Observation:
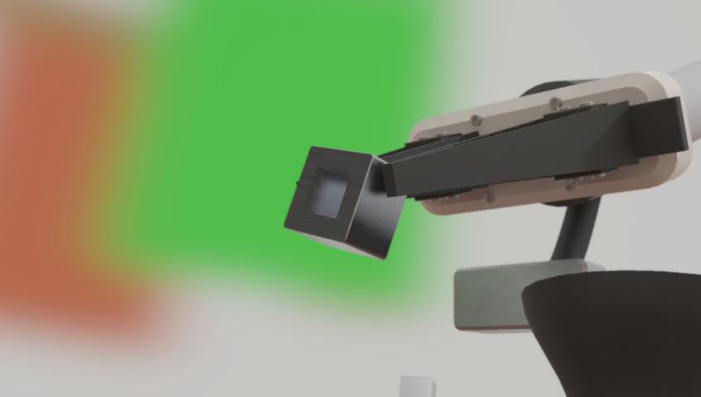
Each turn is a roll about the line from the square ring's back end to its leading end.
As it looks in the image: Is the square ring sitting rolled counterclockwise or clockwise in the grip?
Clockwise
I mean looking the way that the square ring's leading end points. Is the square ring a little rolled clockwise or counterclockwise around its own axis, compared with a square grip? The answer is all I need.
Counterclockwise
